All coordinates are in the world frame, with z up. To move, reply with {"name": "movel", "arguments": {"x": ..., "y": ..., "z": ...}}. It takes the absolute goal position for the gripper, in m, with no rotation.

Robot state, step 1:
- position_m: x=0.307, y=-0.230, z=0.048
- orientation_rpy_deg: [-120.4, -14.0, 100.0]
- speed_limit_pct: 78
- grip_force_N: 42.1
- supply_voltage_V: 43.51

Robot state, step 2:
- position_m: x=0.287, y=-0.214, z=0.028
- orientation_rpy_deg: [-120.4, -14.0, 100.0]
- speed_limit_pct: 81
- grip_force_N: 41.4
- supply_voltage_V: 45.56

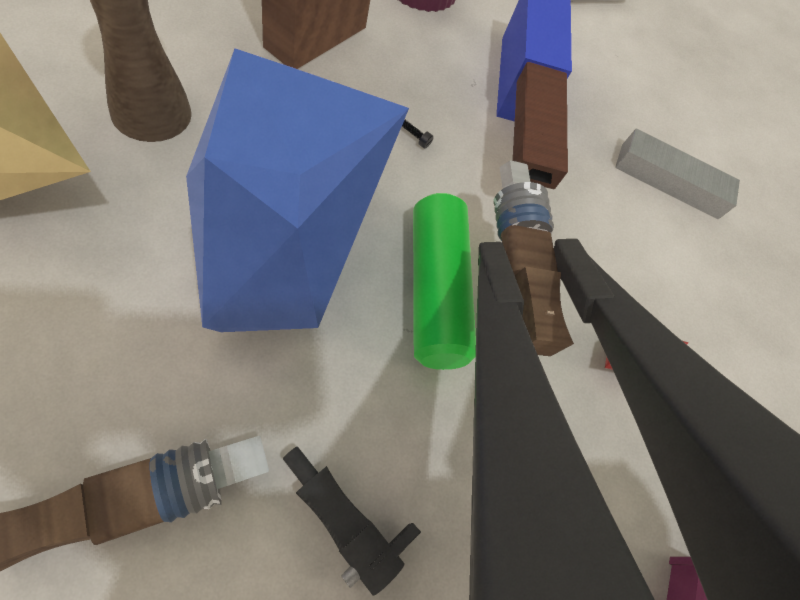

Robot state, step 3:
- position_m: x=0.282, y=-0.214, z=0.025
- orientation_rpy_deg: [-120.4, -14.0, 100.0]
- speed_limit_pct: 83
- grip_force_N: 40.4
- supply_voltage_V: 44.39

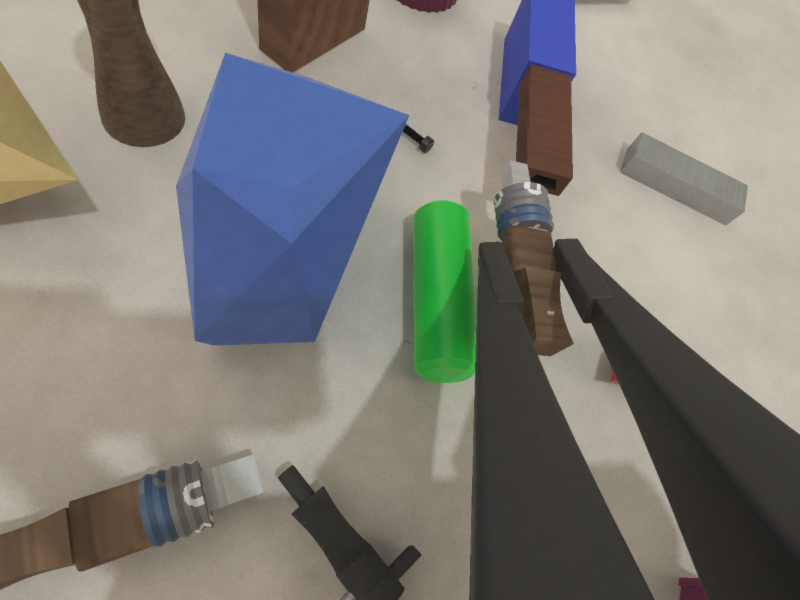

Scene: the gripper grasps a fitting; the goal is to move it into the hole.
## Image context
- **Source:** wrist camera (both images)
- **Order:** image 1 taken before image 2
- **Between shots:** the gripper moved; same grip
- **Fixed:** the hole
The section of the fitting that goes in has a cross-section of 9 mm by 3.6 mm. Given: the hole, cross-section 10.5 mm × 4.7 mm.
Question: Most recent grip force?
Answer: 40.4 N
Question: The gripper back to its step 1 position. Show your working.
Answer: Now at x=0.282, y=-0.214, z=0.025
Move by x=0.025, y=-0.016, z=0.023
x: 0.282 + 0.025 = 0.307
y: -0.214 - 0.016 = -0.230
z: 0.025 + 0.023 = 0.048
Answer: {"name": "movel", "arguments": {"x": 0.307, "y": -0.230, "z": 0.048}}
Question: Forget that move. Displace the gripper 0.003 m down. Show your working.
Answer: Now at x=0.282, y=-0.214, z=0.025
Move by x=0.000, y=0.000, z=-0.003
x: 0.282 + 0.000 = 0.282
y: -0.214 + 0.000 = -0.214
z: 0.025 - 0.003 = 0.022
Answer: {"name": "movel", "arguments": {"x": 0.282, "y": -0.214, "z": 0.022}}
